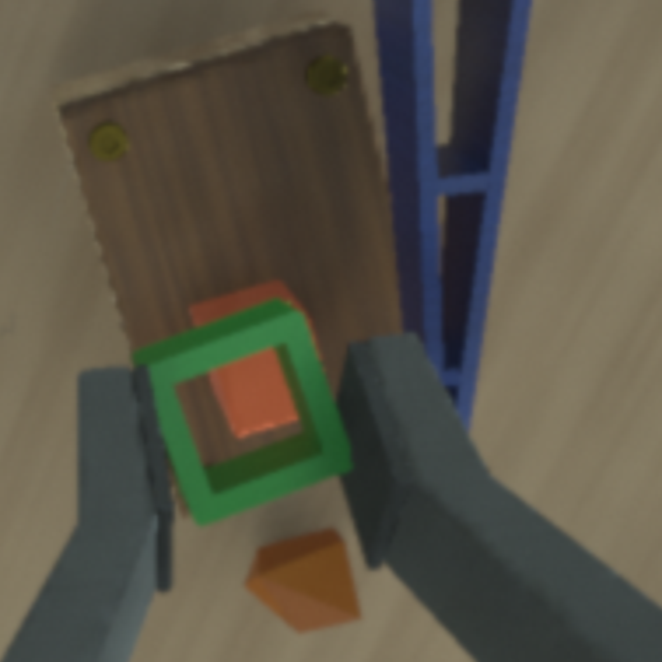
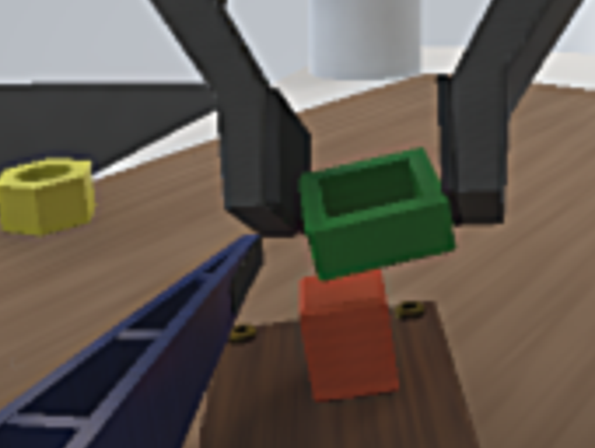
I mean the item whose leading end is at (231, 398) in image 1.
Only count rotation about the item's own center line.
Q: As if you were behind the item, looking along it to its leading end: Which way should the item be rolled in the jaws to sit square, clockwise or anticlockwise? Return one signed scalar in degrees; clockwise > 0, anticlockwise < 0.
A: +13
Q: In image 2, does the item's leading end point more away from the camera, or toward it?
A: Away
